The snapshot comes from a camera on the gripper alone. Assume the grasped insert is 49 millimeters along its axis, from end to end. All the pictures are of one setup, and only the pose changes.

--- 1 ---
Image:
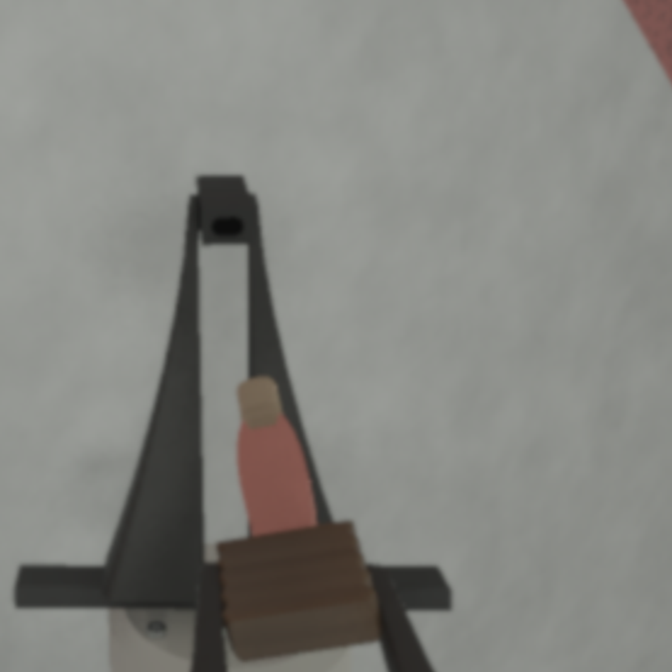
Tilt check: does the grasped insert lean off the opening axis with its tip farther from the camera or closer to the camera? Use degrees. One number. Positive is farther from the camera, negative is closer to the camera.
0

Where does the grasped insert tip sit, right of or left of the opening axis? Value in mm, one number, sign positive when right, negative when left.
-1.4

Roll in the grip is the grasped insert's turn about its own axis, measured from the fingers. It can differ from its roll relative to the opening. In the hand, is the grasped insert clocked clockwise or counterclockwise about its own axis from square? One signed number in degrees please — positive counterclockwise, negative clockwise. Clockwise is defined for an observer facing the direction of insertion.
12

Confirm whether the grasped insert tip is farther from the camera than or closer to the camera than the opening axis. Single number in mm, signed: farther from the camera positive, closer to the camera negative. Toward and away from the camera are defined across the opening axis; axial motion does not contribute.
5.8

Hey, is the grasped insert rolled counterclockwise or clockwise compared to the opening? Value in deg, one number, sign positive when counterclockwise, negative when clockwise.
12

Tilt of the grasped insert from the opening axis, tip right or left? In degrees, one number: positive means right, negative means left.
1

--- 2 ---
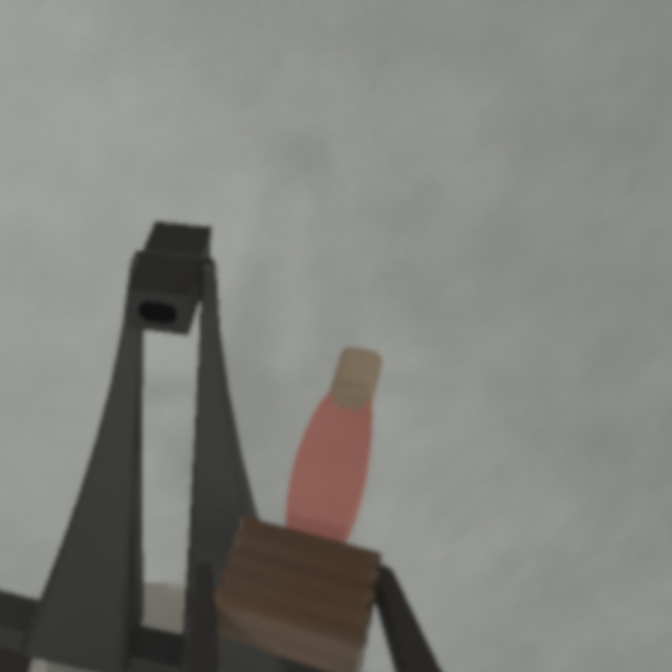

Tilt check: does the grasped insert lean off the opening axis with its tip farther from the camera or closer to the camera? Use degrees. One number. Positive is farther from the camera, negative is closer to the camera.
-2

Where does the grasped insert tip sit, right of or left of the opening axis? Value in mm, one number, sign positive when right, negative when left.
32.2

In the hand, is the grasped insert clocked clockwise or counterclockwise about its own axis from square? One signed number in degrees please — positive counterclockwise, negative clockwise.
1

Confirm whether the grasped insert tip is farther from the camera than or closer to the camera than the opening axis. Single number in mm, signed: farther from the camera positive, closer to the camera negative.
-8.9

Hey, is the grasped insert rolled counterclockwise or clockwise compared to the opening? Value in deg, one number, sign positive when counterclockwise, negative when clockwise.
2

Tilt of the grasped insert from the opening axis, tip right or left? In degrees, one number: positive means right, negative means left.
7

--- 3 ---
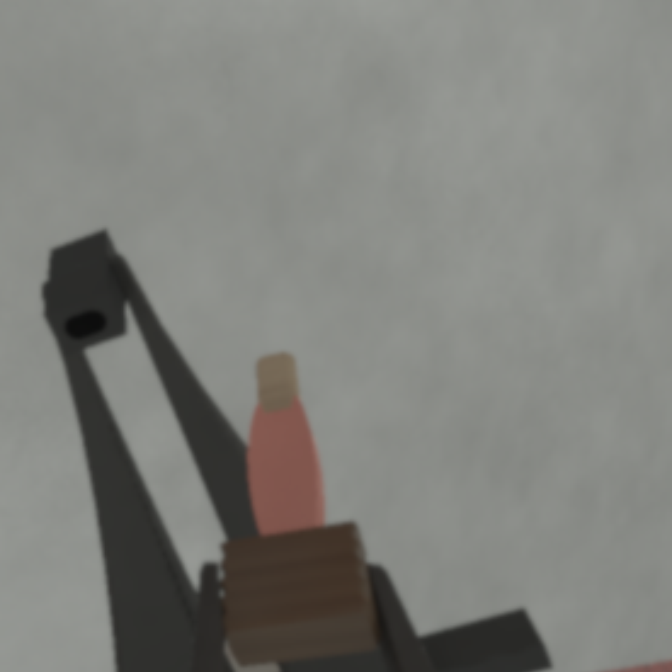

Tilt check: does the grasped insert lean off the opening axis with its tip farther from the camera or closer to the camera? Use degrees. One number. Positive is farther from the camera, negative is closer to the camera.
-2

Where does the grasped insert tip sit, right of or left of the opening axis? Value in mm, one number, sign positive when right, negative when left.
28.1

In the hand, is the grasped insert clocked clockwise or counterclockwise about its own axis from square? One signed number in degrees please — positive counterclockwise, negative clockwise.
17

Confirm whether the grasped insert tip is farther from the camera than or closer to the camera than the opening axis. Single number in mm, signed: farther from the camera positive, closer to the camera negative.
8.0

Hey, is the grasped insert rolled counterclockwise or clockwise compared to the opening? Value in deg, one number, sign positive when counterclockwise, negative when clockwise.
-3

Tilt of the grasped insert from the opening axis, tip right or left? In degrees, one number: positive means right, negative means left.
7

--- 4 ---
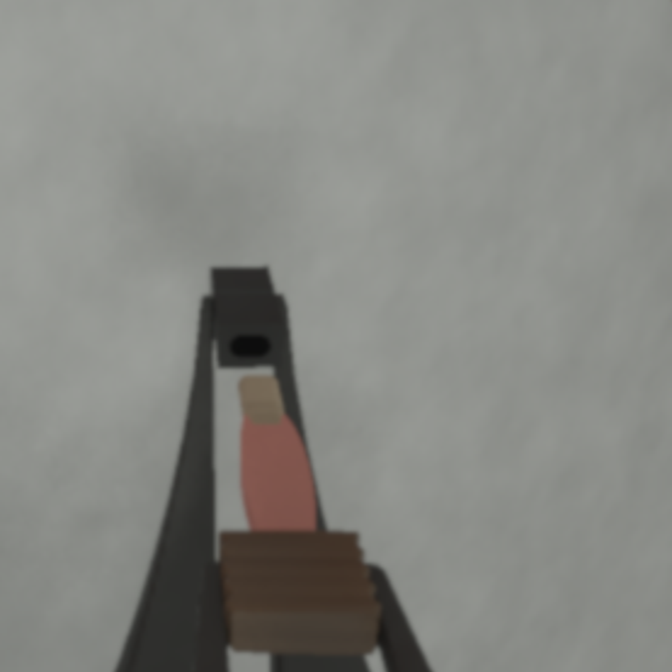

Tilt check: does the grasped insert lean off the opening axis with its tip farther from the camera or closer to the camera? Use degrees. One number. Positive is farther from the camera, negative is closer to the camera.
0

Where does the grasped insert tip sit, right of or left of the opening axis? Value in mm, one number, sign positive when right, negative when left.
0.0

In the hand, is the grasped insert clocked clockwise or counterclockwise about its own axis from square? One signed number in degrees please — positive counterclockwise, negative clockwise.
0

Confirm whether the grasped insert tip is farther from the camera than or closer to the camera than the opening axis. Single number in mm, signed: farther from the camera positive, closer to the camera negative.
0.0

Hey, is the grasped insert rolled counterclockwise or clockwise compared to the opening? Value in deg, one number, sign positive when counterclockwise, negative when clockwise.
0

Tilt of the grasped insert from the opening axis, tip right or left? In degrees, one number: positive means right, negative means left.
0

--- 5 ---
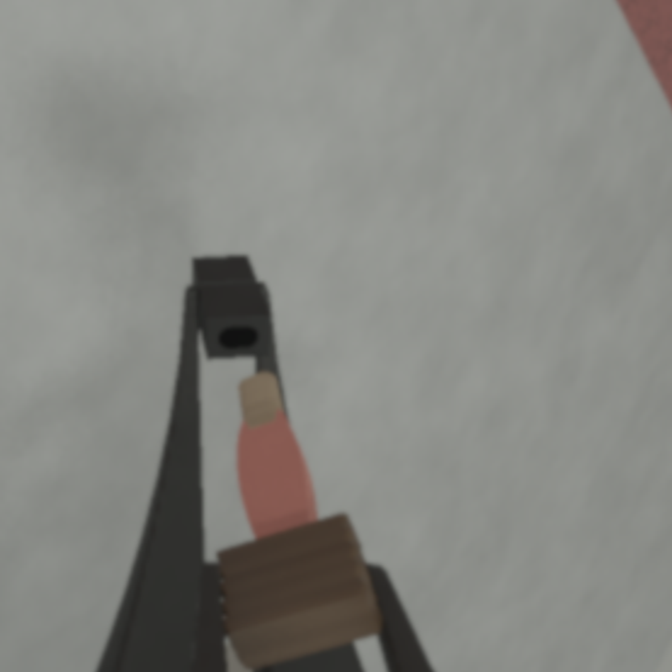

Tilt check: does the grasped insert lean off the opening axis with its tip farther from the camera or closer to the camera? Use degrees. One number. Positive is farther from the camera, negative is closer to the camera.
4

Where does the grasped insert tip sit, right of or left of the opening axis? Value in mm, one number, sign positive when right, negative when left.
0.7

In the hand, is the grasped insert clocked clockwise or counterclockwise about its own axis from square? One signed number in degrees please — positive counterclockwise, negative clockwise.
22

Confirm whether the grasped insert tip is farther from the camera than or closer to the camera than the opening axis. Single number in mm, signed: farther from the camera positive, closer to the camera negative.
-1.4

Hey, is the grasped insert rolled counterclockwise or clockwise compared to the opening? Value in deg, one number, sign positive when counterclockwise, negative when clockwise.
22

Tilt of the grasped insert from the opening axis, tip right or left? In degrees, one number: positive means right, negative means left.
4

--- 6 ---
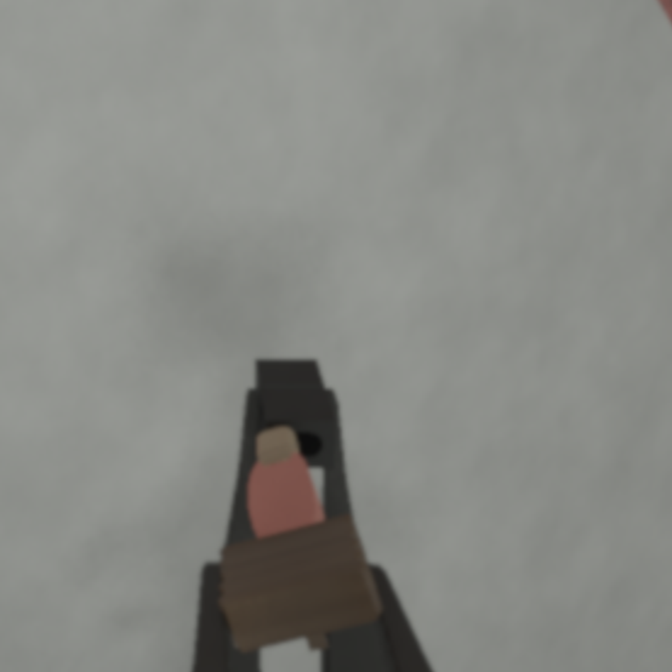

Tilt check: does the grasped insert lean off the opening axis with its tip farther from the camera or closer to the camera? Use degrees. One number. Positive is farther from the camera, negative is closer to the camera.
9

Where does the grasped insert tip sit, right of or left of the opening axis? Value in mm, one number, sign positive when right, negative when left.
-3.5

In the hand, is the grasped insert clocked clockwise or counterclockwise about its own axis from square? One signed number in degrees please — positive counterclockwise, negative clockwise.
18

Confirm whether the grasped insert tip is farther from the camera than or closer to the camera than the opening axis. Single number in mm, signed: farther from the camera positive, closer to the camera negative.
-1.8

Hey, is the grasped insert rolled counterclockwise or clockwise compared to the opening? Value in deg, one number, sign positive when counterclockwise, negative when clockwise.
19

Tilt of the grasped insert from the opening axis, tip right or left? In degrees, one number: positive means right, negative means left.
1

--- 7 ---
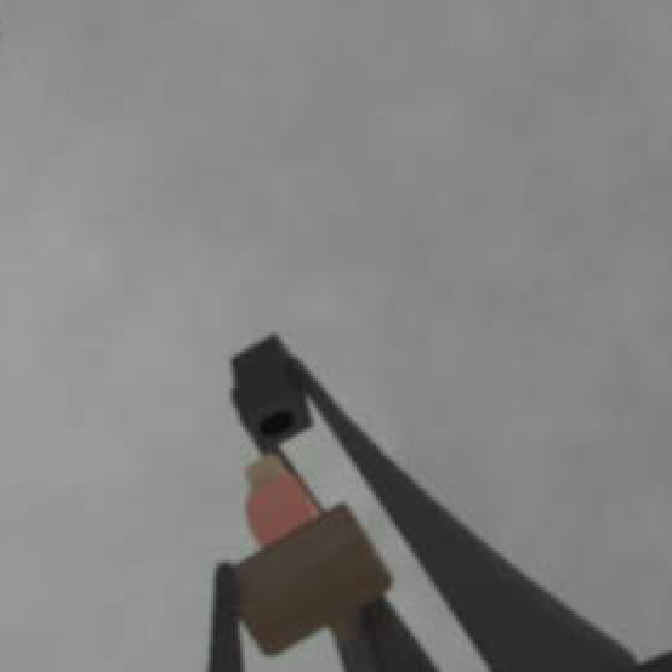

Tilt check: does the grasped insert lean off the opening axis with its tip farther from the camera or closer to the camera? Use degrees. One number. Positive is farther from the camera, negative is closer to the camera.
20

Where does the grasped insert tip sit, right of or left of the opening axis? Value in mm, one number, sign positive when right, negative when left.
-3.6

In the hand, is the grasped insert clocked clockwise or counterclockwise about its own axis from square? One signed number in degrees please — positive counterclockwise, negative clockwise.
31

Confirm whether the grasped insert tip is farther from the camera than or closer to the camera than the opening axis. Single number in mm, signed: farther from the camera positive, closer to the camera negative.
-7.1

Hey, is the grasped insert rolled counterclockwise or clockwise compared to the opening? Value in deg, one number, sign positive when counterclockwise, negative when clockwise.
-2

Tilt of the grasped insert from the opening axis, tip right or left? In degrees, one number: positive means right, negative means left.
-4

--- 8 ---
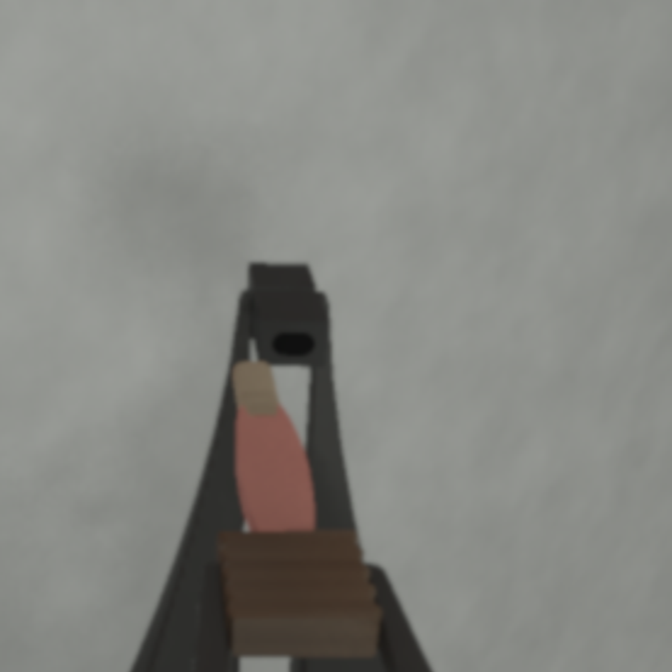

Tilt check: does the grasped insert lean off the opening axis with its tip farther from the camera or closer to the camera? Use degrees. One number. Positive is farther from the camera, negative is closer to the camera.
-4

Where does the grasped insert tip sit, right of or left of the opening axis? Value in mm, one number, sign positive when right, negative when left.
-7.2

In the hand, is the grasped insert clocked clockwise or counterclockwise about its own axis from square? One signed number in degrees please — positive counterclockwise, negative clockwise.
0

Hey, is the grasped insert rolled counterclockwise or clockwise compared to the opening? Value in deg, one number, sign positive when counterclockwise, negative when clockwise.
2

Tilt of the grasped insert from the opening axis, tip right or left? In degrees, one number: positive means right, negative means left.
0
